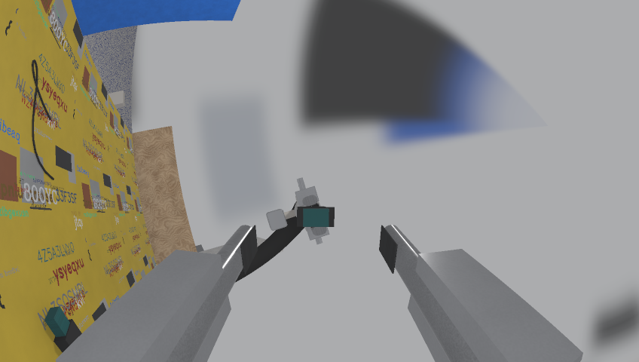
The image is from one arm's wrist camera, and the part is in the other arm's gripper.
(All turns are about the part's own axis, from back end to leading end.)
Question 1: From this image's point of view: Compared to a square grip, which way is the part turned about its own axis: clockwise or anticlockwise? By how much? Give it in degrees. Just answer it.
Clockwise, 17.8 degrees
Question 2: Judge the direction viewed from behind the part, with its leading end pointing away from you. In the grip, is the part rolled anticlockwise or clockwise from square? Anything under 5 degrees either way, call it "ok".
Anticlockwise
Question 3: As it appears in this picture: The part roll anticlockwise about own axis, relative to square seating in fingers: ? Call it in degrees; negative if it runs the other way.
-17.8
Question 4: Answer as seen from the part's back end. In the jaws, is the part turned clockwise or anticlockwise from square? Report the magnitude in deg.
Anticlockwise, 17.8 degrees
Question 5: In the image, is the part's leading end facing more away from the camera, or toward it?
Toward
